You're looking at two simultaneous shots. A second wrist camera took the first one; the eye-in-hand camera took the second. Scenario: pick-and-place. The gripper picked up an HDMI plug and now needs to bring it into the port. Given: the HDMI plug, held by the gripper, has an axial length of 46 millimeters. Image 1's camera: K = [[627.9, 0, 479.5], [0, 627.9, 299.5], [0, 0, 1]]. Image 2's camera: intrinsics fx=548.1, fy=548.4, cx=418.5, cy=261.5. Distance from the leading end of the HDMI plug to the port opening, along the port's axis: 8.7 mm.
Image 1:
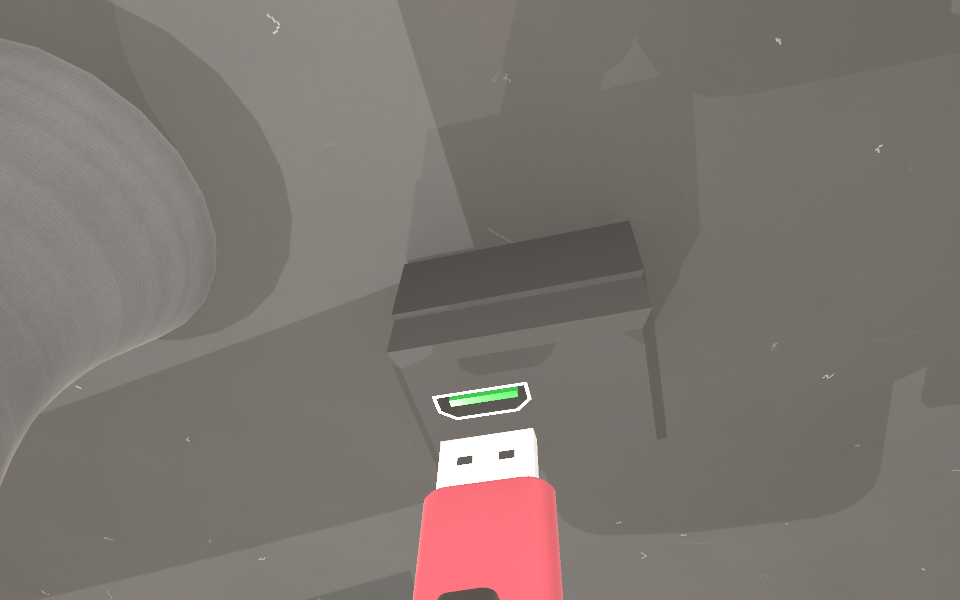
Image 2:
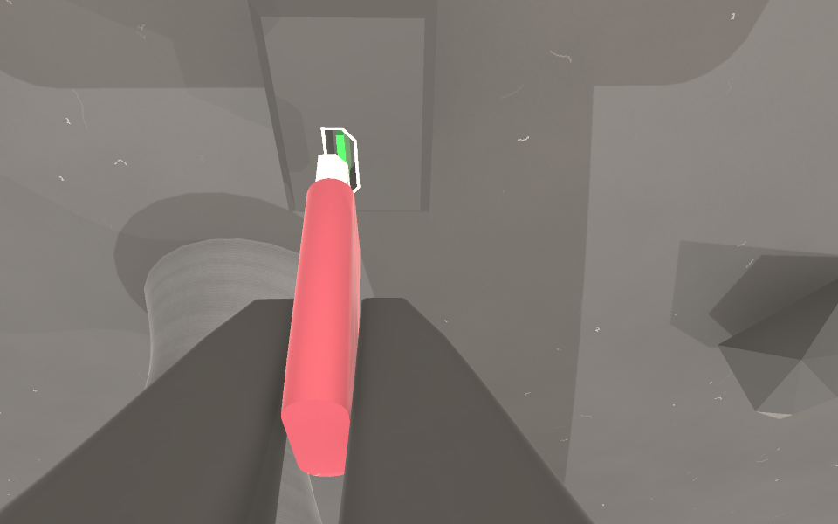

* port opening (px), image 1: (483, 402)
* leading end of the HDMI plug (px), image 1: (490, 443)
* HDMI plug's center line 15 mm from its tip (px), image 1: (488, 535)
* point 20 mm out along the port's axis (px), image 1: (477, 508)
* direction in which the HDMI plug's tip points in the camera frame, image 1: [0.03, -0.63, 0.78]
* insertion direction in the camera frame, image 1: [0.04, -0.59, 0.81]
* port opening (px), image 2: (341, 164)
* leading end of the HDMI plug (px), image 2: (337, 188)
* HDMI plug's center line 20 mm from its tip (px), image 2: (331, 274)
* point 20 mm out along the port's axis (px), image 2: (331, 239)
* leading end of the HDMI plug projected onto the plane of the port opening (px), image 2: (341, 158)
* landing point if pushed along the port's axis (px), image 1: (491, 401)
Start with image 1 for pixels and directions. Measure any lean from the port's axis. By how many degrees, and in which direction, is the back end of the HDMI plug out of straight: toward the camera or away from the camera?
3°, away from the camera
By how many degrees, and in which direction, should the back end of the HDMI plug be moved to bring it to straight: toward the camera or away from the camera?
3°, toward the camera
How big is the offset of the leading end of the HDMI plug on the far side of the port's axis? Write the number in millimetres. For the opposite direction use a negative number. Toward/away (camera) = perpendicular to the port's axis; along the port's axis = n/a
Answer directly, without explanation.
0
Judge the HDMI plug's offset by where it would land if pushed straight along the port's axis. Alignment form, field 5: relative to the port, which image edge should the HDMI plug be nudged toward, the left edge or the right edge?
Left edge
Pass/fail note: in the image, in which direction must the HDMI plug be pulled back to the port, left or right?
Left
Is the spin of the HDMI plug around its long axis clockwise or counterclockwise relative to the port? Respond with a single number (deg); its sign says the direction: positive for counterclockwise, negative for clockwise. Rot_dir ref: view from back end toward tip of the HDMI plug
1
